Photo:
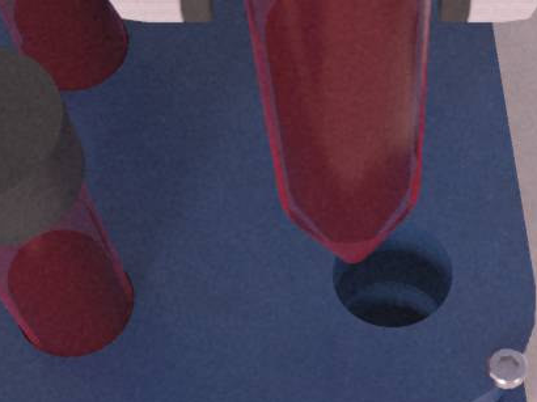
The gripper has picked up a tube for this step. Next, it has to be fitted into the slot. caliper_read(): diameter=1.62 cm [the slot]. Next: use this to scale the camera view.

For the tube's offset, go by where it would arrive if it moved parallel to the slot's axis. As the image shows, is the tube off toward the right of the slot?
No
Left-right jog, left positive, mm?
-5.1 mm
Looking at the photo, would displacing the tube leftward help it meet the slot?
No
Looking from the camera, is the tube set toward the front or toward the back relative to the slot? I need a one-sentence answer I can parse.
It is set toward the front.
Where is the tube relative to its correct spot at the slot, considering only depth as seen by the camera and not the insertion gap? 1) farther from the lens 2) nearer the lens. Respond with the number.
2
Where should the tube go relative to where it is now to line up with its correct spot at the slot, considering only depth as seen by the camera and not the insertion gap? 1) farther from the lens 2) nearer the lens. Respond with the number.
1
